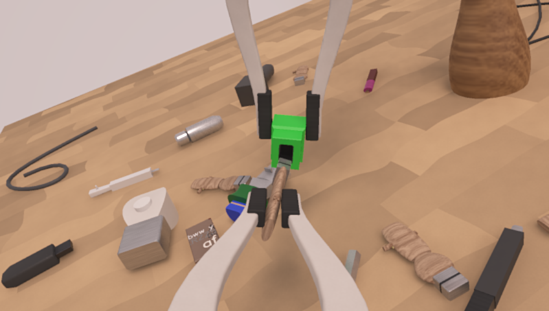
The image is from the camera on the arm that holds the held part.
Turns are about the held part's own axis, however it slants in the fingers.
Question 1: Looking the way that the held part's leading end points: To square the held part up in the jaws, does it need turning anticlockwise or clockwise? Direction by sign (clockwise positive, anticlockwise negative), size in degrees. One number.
-13

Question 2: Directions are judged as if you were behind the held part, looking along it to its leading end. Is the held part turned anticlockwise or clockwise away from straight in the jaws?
Clockwise
